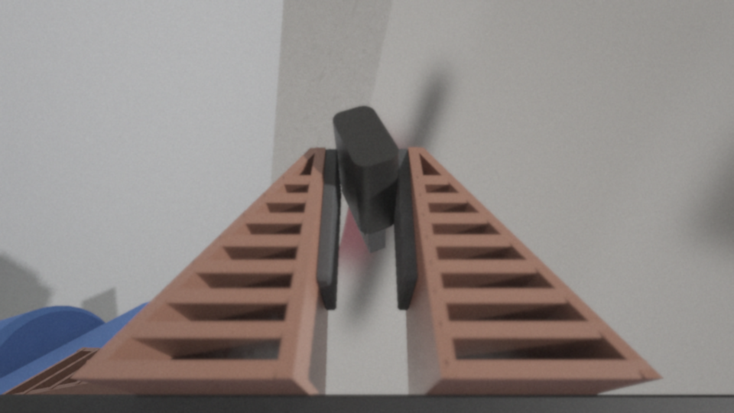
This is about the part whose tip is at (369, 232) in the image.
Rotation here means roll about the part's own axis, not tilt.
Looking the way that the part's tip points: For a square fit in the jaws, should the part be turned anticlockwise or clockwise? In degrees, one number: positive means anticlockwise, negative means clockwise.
-22.1

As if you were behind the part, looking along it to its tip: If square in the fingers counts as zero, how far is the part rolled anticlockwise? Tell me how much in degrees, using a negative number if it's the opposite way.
22.1

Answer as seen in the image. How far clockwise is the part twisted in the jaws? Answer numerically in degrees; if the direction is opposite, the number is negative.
-22.1

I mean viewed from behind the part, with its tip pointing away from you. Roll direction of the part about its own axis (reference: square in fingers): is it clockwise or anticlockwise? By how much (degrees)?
22.1° anticlockwise
